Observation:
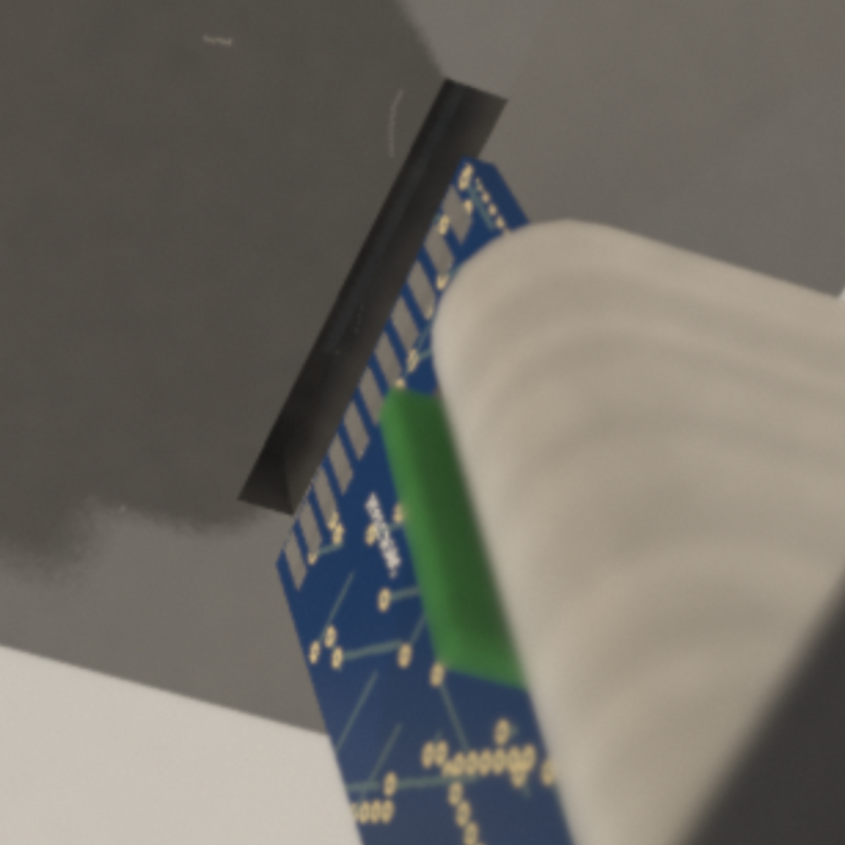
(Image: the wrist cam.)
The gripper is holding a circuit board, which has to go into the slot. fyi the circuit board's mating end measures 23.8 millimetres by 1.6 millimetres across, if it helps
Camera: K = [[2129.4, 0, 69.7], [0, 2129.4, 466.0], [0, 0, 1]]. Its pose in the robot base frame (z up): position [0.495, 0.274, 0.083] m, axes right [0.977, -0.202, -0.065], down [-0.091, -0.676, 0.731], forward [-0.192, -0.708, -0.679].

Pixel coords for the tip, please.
x=378, y=373
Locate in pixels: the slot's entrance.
x=364, y=310
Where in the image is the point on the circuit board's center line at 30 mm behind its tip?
x=557, y=795
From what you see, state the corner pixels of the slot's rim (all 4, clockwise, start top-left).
x=445, y=77, x=508, y=99, x=293, y=516, x=236, y=499
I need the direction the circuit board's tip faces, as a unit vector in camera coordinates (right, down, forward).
[-0.10, -0.56, 0.83]
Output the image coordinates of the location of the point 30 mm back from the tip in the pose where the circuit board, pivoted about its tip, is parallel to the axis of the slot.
x=497, y=789
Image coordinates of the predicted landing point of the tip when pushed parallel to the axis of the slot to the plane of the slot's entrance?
x=363, y=321
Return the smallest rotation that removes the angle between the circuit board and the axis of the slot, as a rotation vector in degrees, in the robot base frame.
[-2, -4, 1]
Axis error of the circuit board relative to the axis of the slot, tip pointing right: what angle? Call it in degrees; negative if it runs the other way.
-4
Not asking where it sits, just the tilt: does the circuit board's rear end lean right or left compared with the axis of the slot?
right
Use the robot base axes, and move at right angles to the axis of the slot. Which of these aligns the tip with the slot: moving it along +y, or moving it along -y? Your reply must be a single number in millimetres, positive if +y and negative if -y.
0.6
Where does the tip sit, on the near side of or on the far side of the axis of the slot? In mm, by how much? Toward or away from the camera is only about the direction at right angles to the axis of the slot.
far side, 0.6 mm
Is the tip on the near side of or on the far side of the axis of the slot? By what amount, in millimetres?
far side, 0.6 mm
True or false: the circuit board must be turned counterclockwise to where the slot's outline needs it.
False
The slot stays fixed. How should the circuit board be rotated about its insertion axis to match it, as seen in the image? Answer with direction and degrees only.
clockwise 2 degrees
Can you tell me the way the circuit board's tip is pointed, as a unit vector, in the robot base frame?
[-0.21, -0.19, -0.96]
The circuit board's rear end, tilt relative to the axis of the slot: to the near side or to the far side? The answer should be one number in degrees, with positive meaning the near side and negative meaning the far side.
-2
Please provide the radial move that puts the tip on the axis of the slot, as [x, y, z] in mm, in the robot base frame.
[0.1, 0.6, -0.2]
